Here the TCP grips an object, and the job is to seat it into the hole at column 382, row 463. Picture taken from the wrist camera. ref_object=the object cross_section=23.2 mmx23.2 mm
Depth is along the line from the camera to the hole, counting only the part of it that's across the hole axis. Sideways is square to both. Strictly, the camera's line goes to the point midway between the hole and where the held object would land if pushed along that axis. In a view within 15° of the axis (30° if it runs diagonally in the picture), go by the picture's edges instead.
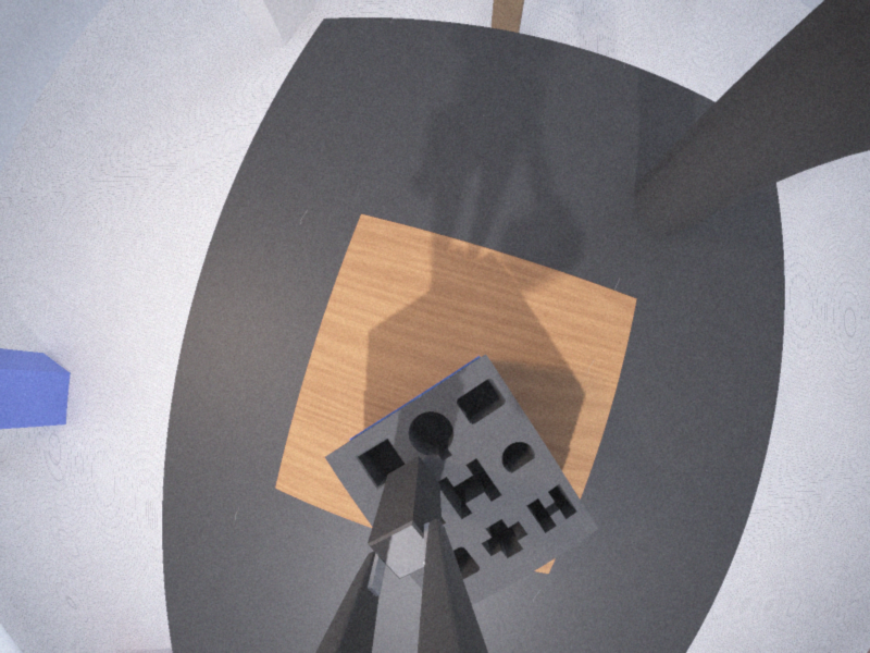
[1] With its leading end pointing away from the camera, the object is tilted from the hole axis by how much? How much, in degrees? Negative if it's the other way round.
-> -5
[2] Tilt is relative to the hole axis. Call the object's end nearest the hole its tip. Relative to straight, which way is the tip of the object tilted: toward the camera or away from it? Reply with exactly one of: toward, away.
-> toward
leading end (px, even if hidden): [414, 479]
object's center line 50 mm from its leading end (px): [409, 517]
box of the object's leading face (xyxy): [390, 457, 437, 499]
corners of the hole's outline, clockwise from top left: [357, 456], [387, 438], [408, 469], [377, 487]
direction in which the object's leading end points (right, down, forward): [-0.02, 0.00, 1.00]
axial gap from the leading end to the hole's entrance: 0.0031 m
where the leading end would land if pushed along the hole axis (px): [414, 477]
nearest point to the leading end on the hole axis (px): [381, 464]
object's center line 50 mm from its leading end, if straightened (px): [403, 507]
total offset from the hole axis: 0.0221 m
